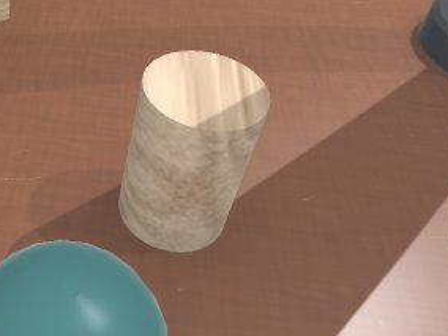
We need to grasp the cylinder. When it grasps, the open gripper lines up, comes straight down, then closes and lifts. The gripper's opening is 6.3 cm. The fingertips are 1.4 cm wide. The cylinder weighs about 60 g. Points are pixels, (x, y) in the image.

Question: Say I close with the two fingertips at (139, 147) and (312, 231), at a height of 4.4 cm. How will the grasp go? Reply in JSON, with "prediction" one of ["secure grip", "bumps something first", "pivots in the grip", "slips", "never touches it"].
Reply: {"prediction": "bumps something first"}
